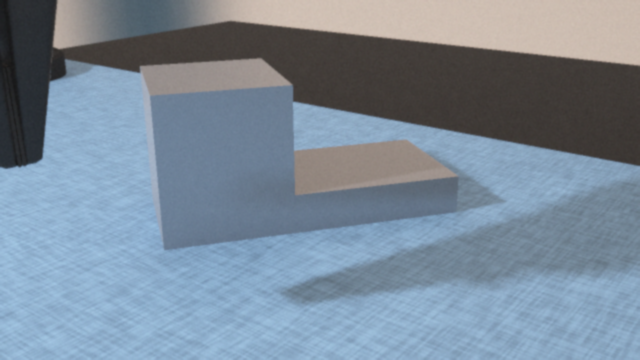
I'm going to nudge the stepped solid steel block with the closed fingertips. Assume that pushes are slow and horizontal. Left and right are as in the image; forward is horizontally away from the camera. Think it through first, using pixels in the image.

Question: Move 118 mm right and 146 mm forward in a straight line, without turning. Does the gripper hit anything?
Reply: Path of the gripper's tip: (17, 162) to (380, 62)
Height above the table: 63 mm to 63 mm
After 94 mm, a finger hits the stepped solid steel block at (246, 88).
Answer: Yes.
